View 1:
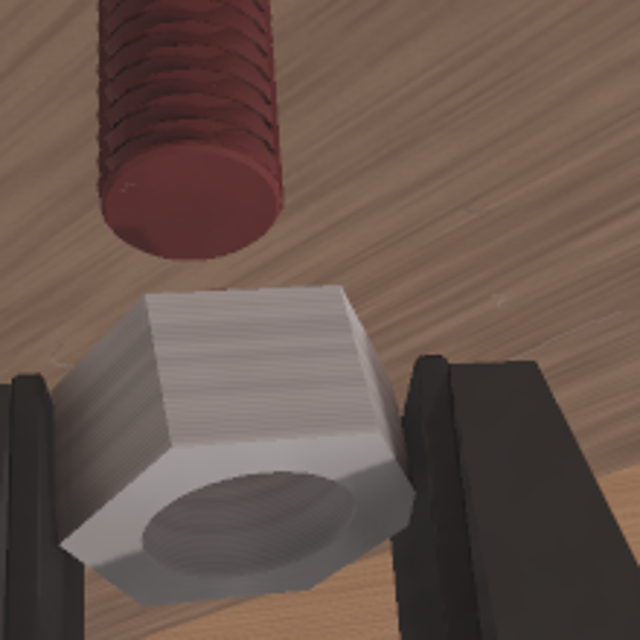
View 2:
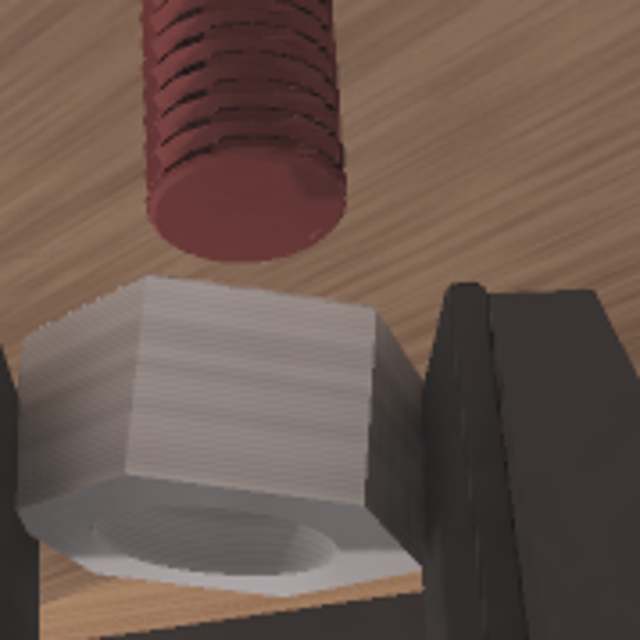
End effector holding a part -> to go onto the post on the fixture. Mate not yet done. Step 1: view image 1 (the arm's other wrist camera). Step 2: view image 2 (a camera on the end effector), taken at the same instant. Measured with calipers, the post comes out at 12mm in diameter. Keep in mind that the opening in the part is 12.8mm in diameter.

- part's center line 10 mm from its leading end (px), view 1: (248, 525)
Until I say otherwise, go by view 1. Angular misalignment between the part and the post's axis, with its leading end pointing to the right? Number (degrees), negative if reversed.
-7
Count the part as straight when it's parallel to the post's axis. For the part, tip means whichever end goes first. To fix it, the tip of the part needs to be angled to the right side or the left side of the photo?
It needs to be angled to the right side.
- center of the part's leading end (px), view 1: (220, 385)
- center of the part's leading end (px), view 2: (232, 360)
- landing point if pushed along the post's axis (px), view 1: (214, 238)
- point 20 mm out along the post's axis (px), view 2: (265, 536)
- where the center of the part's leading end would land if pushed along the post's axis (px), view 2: (223, 185)
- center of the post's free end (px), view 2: (247, 214)
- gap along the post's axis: 11.0 mm
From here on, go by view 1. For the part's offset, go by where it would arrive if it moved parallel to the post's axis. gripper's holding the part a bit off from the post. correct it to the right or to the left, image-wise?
to the left
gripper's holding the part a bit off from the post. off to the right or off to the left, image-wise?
to the right
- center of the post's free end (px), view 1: (191, 210)
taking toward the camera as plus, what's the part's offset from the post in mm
-3.1 mm
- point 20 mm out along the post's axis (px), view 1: (201, 497)
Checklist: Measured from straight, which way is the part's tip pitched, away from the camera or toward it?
The tip is pitched 5° away from the camera.
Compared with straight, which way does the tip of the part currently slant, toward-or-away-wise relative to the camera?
Away from the camera
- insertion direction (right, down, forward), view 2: [-0.04, -0.93, 0.37]
